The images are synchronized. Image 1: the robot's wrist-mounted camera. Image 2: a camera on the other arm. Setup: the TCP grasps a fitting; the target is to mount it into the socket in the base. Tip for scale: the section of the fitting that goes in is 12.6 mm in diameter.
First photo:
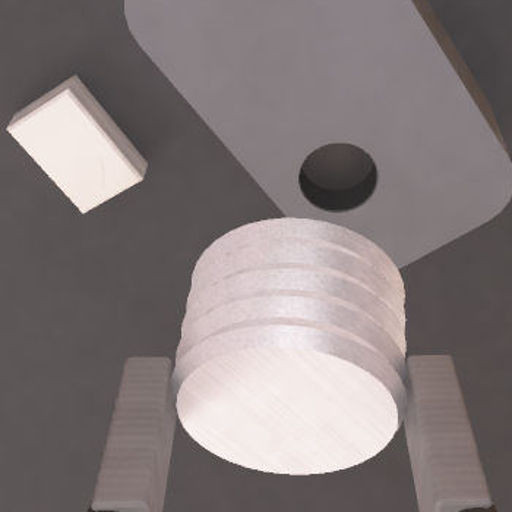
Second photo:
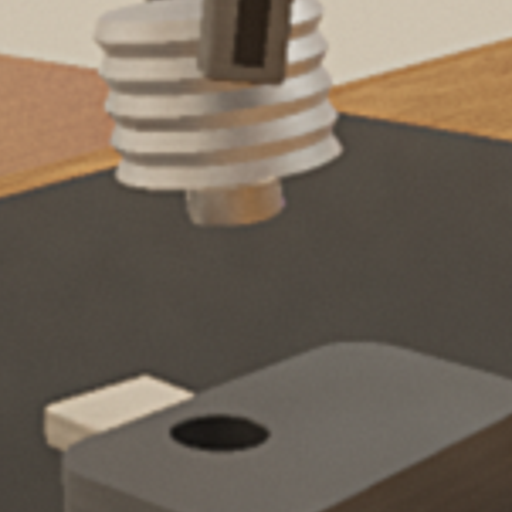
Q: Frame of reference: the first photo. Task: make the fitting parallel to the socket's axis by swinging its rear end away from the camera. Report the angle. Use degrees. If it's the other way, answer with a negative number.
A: -8
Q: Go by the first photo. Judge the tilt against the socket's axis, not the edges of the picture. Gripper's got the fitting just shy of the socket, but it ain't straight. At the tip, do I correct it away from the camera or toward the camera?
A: Away
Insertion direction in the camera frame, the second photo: [-0.06, 0.91, 0.41]
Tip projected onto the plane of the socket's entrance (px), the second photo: (233, 414)
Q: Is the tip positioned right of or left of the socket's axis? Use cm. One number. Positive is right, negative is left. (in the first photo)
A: -0.63
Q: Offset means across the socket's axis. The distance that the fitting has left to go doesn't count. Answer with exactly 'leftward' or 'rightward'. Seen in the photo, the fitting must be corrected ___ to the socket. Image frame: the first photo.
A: rightward
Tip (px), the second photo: (236, 214)
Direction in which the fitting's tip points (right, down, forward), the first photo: [0.08, -0.76, 0.65]
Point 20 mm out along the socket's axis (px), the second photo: (221, 293)
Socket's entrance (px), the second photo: (220, 432)
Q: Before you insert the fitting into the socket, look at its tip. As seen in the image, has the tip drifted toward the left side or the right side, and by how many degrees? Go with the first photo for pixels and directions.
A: The right side, 3 degrees
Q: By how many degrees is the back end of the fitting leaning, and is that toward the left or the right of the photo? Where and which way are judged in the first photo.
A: 3°, toward the left.
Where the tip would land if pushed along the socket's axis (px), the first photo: (302, 161)
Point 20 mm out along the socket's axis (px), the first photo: (341, 245)
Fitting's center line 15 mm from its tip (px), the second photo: (220, 102)
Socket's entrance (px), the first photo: (338, 178)
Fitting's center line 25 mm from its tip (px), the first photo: (287, 401)
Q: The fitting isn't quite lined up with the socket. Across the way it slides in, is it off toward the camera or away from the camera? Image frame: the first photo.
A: toward
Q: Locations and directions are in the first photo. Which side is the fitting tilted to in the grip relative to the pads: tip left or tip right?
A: Right
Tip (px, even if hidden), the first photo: (300, 261)
